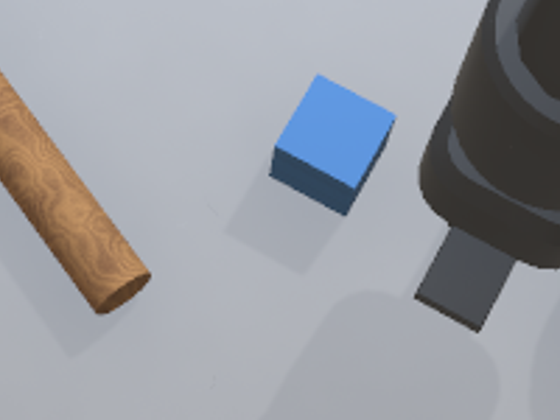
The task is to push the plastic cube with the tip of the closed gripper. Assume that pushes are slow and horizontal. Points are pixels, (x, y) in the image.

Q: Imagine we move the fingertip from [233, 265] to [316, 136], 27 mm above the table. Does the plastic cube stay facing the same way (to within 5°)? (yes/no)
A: no
